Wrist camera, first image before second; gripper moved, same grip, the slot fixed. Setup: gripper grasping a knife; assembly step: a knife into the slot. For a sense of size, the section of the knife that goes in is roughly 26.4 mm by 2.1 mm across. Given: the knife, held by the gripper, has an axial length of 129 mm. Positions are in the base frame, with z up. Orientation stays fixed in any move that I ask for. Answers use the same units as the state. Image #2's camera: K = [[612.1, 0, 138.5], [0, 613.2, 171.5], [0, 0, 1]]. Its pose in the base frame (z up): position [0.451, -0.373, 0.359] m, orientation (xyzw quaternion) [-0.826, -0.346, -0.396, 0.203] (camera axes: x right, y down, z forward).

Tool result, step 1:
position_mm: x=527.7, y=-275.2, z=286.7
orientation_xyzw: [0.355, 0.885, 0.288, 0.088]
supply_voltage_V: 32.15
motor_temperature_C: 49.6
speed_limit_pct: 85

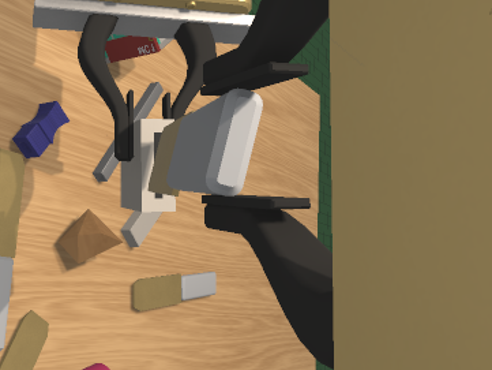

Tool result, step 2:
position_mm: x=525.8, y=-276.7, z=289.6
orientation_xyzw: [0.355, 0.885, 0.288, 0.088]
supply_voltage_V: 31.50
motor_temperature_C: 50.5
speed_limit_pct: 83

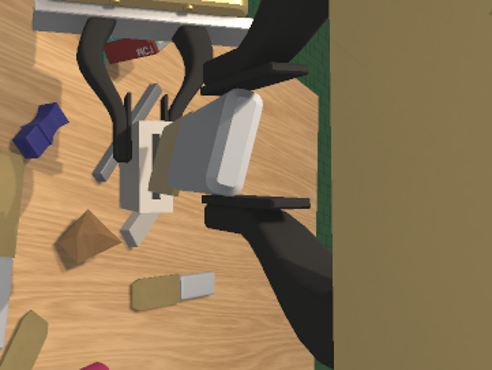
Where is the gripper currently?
x=525.8, y=-276.7, z=289.6
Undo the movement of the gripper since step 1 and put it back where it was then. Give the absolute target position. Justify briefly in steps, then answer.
Now at x=525.8, y=-276.7, z=289.6
Move by x=1.9, y=1.5, z=-2.9
x: 525.8 + 1.9 = 527.7
y: -276.7 + 1.5 = -275.2
z: 289.6 - 2.9 = 286.7
Final answer: x=527.7, y=-275.2, z=286.7
